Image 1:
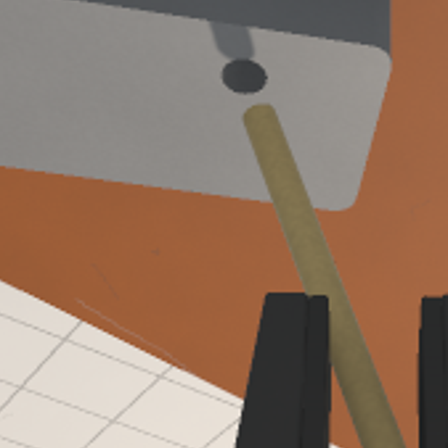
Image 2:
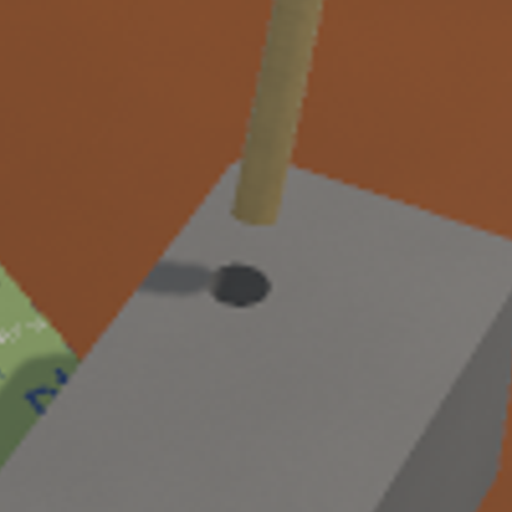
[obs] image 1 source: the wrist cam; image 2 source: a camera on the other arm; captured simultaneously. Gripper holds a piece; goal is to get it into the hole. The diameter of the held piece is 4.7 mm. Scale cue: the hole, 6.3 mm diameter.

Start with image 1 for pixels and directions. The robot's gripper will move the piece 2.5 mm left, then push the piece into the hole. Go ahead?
No. Tilt the piece's back end 19 deg left, pivoting on its tip. Then make that move, and push it straight in.
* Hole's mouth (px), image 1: (244, 76)
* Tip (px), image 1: (259, 116)
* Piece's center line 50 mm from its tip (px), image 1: (375, 424)
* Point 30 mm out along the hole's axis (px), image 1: (227, 239)
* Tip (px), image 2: (254, 216)
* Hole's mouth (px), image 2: (238, 285)
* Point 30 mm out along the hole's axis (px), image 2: (255, 48)
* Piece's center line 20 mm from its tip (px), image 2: (292, 29)
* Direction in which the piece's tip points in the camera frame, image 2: [-0.17, 0.90, 0.41]
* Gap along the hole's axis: 7.3 mm
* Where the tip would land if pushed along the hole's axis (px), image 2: (250, 270)
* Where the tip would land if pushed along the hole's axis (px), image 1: (262, 80)
